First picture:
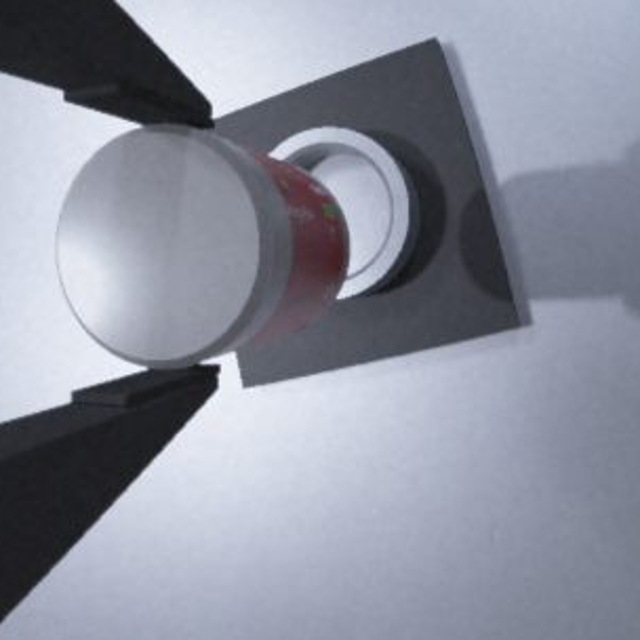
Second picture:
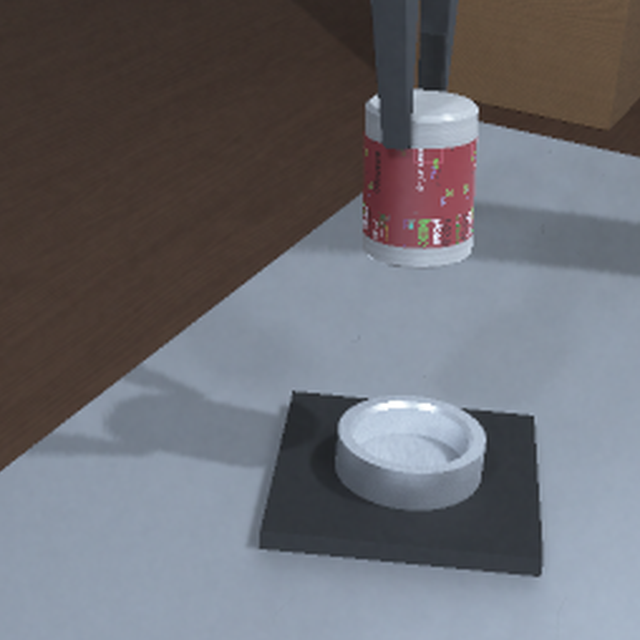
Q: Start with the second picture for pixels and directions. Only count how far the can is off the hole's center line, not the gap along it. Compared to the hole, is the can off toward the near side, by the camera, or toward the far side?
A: Toward the far side, 20.1 mm.
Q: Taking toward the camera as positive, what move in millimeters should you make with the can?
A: 20.1 mm
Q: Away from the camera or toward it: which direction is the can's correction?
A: Toward the camera.
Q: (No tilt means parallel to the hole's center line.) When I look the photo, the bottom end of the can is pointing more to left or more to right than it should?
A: right
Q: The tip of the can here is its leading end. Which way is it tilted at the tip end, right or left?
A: right
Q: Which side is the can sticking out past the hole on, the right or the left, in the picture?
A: left
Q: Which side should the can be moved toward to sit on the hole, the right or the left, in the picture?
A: right
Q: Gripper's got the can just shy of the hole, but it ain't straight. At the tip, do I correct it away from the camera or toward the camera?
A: Away
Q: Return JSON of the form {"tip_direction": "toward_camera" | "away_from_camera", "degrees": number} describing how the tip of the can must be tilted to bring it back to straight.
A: {"tip_direction": "away_from_camera", "degrees": 4}
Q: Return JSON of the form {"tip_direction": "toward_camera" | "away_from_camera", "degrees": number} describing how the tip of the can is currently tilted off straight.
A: {"tip_direction": "toward_camera", "degrees": 4}
